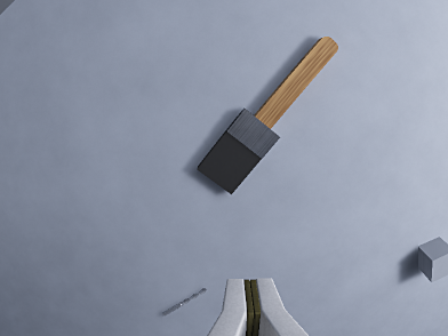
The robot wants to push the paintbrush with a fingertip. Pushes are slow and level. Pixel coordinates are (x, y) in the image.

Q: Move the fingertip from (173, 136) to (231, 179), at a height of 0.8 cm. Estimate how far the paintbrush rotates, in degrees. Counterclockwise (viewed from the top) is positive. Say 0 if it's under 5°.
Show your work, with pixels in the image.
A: In the image, it goes mostly right.
The center of mass is at (262, 121).
The push's line passes below the center of mass.
Pushing right, below the center of mass, turns it counterclockwise.
Answer: 23
